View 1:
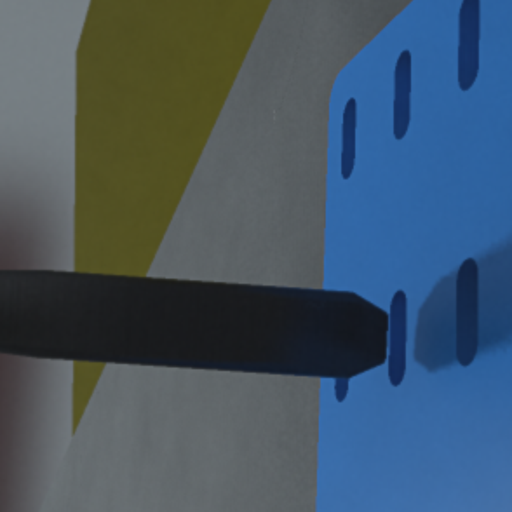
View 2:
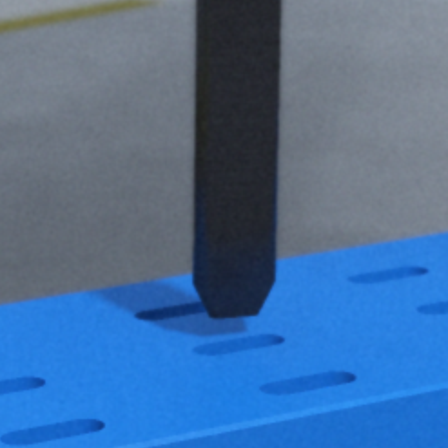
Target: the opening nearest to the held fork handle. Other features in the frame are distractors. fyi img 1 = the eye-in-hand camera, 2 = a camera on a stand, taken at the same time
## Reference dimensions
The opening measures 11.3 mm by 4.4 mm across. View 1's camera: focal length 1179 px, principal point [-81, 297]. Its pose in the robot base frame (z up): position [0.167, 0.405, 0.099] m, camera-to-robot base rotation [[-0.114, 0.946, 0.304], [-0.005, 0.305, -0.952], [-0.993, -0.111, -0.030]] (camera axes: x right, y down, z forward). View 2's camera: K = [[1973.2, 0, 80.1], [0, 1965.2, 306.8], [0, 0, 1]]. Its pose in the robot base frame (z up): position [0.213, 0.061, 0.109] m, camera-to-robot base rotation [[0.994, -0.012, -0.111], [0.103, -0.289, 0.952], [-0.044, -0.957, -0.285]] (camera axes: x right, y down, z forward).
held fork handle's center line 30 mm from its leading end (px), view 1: [120, 319]

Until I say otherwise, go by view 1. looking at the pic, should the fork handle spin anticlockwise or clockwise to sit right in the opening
anticlockwise

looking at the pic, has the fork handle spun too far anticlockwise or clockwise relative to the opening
clockwise

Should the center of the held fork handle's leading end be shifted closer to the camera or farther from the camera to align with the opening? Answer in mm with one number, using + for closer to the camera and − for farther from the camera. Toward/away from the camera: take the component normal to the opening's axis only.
-3

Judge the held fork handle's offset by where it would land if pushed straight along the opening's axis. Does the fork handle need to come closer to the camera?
No.
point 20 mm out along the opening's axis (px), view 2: [235, 174]
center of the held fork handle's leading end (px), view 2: [233, 315]
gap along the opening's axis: 3 mm
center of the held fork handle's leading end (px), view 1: [383, 337]
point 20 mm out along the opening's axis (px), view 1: [226, 318]
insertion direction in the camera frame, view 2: [0.04, 0.96, 0.29]
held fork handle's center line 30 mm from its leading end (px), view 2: [237, 57]

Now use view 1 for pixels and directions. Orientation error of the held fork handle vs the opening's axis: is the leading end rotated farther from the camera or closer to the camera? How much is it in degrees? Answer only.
farther, 1 deg
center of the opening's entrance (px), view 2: [239, 344]
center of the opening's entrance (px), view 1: [397, 337]
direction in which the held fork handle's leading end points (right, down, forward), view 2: [0.01, 0.96, 0.27]
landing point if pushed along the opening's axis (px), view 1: [407, 340]

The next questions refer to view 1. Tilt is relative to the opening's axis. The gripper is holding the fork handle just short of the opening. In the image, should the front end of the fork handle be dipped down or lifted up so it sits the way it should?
down

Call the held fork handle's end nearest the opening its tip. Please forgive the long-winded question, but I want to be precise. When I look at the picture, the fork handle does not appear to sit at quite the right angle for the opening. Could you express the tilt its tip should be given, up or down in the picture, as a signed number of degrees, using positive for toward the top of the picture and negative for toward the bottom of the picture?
-2°
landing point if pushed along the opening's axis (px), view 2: [234, 337]
